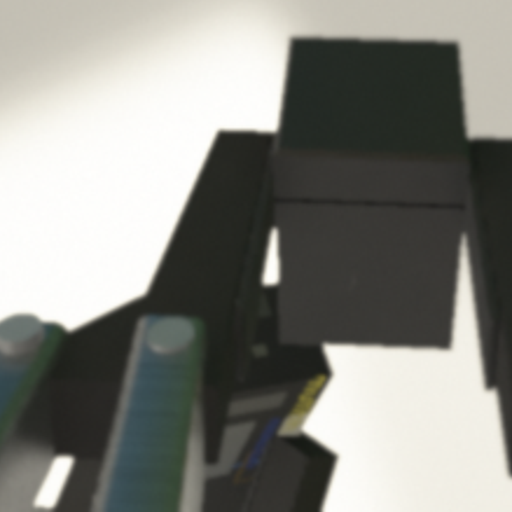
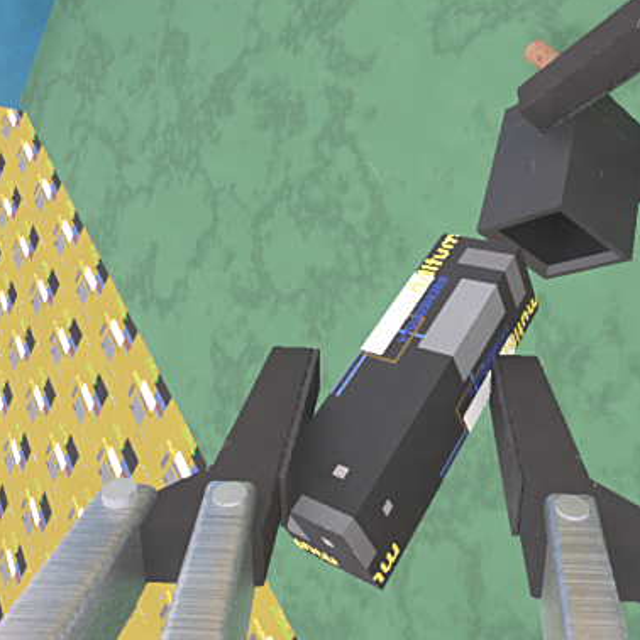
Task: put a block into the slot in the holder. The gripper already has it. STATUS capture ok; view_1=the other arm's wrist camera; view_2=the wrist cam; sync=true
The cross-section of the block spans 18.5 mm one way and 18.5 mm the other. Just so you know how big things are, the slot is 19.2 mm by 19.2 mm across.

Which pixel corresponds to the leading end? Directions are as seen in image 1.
[268, 332]
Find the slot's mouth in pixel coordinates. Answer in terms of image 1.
[367, 277]
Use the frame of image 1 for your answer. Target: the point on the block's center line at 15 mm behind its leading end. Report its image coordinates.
[244, 379]
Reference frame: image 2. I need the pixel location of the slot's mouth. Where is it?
[552, 245]
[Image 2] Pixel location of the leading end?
[490, 270]
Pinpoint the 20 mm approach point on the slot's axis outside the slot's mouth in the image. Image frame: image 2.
[538, 322]
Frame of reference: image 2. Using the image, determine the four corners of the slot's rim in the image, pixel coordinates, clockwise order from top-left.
[495, 235], [558, 216], [611, 256], [547, 271]
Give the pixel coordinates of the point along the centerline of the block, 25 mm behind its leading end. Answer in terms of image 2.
[435, 358]
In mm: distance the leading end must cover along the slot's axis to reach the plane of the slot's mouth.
15.1 mm
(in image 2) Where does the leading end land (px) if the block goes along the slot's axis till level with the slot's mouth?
[503, 211]
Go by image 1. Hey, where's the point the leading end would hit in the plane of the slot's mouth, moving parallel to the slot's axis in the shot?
[264, 271]
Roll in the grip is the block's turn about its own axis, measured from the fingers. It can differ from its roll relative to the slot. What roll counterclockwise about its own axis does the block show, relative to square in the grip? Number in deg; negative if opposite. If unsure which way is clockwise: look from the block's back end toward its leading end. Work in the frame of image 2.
22
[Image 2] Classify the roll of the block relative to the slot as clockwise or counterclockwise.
clockwise
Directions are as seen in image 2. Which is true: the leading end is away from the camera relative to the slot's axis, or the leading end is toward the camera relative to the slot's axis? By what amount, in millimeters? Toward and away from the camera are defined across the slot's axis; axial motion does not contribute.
toward, 11.2 mm
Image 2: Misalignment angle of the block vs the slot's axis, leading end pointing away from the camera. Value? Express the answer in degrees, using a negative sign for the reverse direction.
11
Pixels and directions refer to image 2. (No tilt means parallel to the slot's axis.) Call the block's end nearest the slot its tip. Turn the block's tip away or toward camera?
toward
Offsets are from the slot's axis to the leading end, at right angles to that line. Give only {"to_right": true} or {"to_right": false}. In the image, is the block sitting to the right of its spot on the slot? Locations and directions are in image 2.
{"to_right": false}
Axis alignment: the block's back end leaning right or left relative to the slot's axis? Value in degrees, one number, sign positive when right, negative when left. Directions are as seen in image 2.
-15
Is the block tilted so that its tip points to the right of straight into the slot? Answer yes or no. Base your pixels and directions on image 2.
yes
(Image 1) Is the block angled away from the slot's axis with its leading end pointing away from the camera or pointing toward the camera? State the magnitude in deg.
toward, 4°
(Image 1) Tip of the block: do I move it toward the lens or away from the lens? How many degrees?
Away from the lens, 4°
